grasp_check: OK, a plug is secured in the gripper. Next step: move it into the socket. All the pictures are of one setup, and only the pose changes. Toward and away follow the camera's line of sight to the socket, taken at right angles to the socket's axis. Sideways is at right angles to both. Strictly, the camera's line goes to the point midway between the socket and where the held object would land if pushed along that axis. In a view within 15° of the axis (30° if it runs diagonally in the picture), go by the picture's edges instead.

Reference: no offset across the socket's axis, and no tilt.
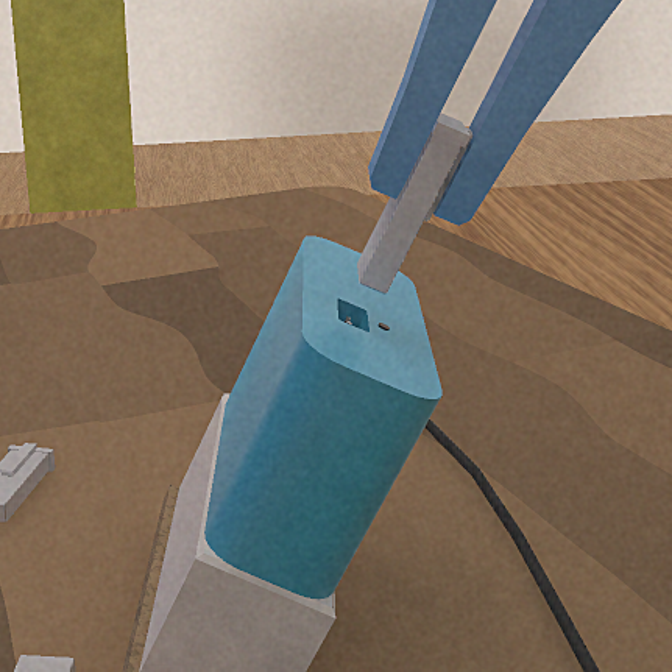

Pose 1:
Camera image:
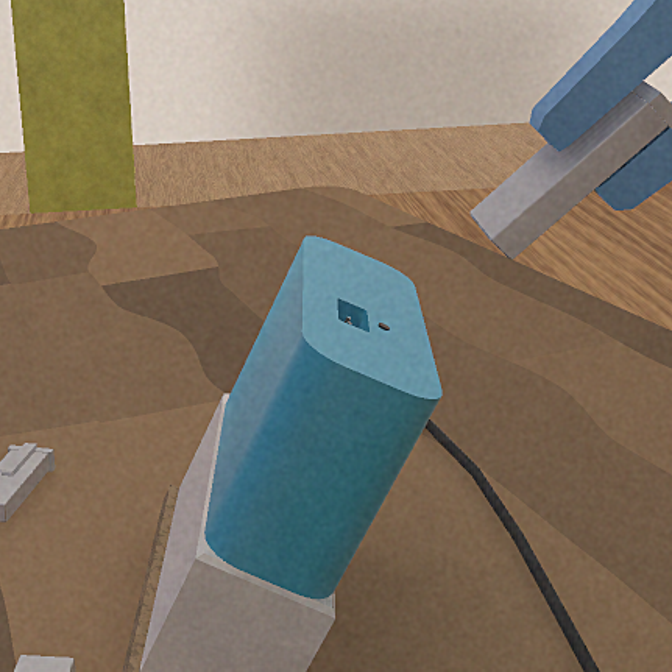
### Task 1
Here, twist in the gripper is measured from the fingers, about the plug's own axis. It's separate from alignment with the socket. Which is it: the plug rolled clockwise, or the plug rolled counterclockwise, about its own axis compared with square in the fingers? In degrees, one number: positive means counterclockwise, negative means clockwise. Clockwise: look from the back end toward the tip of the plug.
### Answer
13

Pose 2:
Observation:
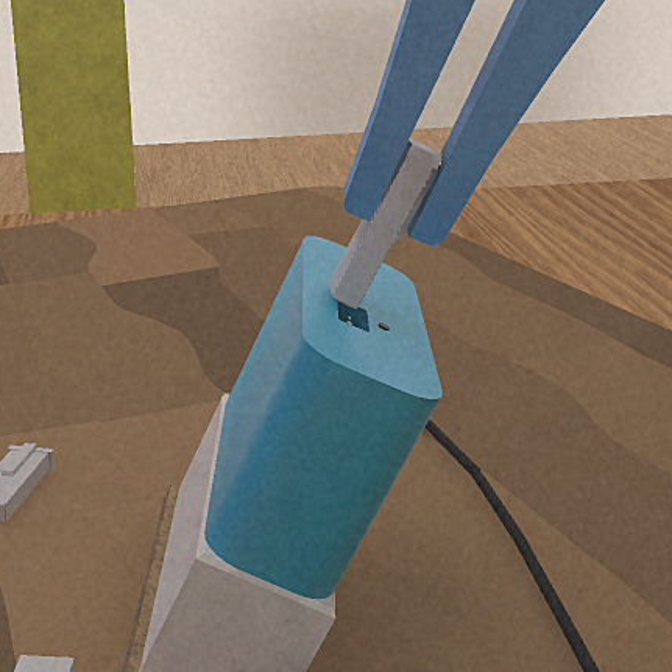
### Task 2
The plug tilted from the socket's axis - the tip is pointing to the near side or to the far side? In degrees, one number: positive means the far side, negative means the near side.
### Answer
-5
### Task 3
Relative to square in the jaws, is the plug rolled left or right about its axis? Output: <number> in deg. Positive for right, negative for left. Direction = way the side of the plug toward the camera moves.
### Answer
0
